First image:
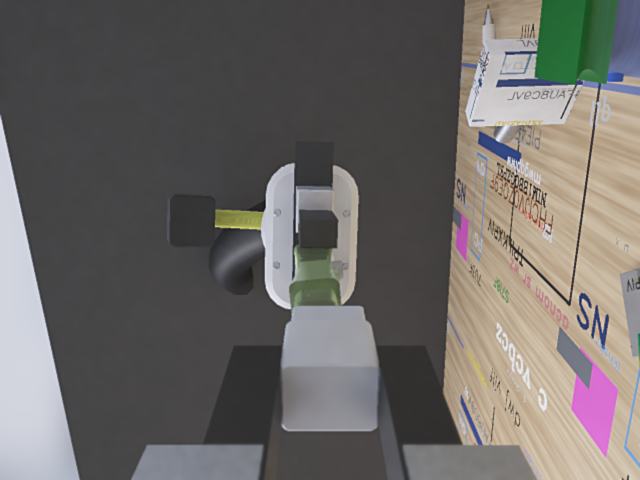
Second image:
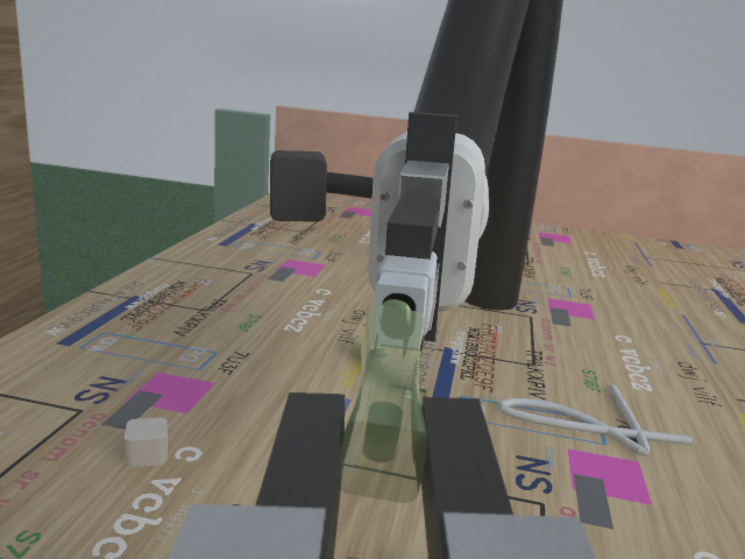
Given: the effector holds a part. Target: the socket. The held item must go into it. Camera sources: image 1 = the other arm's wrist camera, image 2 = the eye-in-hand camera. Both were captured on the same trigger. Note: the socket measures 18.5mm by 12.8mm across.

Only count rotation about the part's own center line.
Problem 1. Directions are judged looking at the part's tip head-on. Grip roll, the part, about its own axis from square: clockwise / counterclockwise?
counterclockwise
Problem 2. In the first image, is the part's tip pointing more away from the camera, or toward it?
toward
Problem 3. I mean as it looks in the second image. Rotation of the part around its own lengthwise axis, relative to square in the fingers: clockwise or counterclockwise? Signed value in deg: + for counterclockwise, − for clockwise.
-6.9
